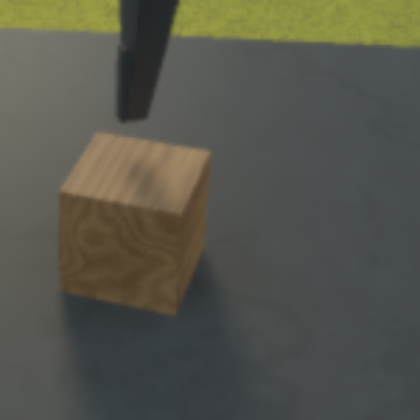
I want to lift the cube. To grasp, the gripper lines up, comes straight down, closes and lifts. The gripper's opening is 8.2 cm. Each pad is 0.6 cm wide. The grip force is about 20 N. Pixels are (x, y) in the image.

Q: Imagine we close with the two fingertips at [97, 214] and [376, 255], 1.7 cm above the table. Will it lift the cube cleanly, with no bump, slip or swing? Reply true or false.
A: false
